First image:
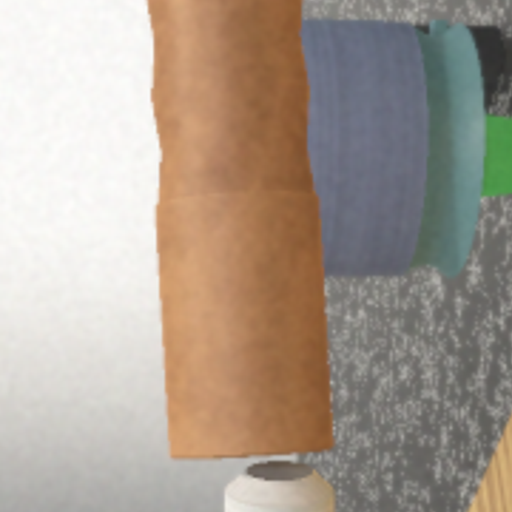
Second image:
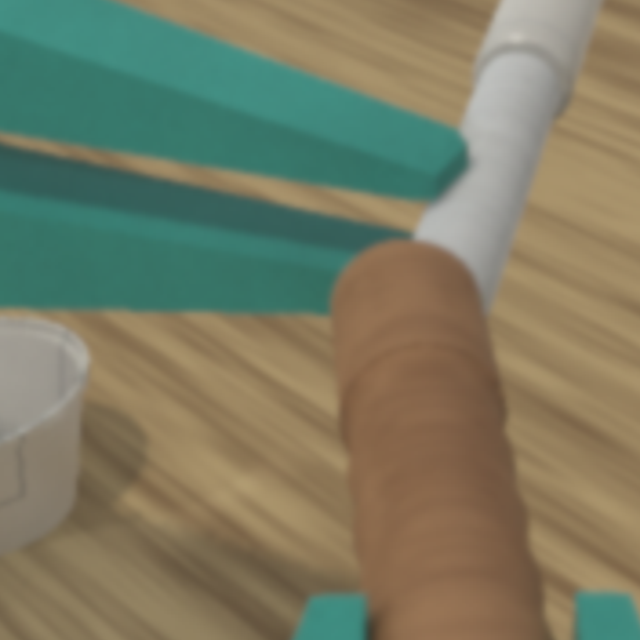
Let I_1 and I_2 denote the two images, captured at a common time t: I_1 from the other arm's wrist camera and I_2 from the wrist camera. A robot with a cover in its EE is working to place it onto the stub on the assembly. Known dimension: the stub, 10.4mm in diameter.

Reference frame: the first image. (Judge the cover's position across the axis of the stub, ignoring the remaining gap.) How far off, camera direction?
2 mm too close to the camera.

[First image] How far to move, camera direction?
2 mm away from the camera.

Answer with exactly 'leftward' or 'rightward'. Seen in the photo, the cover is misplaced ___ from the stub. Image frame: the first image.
leftward

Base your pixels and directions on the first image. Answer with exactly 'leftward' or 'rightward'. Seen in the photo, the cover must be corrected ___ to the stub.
rightward

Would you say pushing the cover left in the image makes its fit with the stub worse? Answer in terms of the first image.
Yes

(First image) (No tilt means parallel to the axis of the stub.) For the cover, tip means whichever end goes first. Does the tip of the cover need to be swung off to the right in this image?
No.

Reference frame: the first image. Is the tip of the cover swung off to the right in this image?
Yes.

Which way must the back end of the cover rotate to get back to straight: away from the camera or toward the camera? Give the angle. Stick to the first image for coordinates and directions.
Toward the camera, 15.0°

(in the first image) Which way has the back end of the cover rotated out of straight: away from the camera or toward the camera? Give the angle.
Away from the camera, 15.0°

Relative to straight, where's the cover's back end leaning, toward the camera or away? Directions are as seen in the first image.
It's leaning away from the camera.
